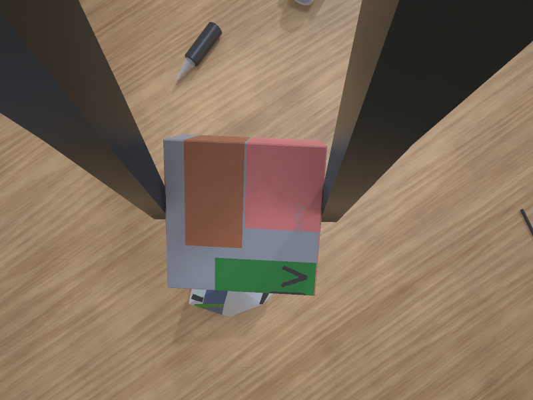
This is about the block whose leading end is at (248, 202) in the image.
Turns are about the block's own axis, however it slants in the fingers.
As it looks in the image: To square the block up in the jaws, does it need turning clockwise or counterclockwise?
Counterclockwise

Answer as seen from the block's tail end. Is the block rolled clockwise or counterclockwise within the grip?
Clockwise
